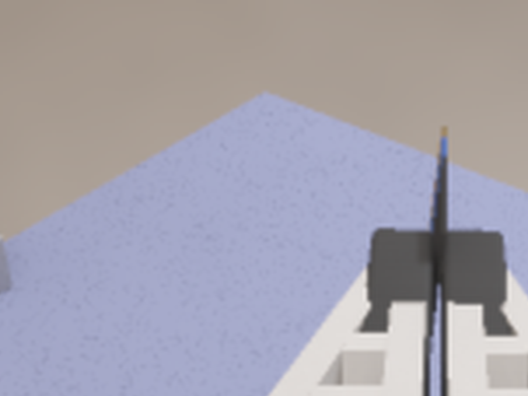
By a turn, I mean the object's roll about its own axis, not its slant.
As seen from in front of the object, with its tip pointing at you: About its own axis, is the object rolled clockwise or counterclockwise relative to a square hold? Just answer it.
Counterclockwise

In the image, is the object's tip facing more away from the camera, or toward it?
Away

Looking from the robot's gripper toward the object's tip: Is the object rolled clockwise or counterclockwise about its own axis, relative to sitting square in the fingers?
Clockwise
